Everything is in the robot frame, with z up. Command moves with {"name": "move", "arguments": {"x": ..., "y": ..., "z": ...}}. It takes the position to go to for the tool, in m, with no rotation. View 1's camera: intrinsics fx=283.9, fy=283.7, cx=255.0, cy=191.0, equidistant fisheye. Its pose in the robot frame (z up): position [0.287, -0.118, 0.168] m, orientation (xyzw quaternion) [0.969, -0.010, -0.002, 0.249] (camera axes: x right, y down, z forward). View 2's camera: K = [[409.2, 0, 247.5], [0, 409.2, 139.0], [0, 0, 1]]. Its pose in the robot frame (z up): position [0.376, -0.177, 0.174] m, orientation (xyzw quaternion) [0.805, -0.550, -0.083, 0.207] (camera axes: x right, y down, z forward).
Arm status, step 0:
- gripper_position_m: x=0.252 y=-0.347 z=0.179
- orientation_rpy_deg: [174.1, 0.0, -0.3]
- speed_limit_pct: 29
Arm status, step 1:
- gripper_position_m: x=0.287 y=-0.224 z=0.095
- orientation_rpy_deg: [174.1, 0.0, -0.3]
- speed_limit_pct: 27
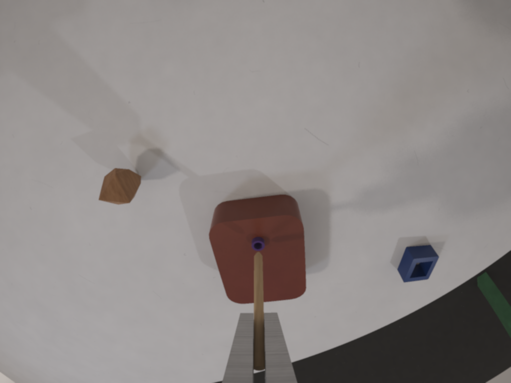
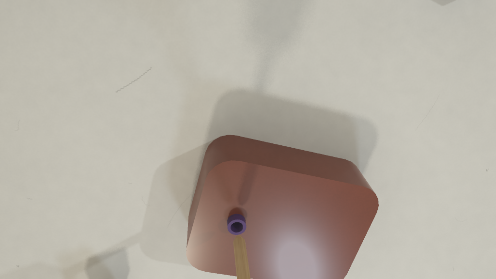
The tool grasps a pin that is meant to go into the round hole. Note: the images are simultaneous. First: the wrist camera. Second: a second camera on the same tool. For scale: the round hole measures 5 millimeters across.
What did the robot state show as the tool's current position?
x=0.287 y=-0.224 z=0.095
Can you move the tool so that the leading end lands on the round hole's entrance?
{"name": "move", "arguments": {"x": 0.287, "y": -0.224, "z": 0.089}}
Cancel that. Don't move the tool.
{"name": "move", "arguments": {"x": 0.287, "y": -0.224, "z": 0.095}}
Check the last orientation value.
[174.1, 0.0, -0.3]
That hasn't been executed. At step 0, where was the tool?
x=0.252 y=-0.347 z=0.179
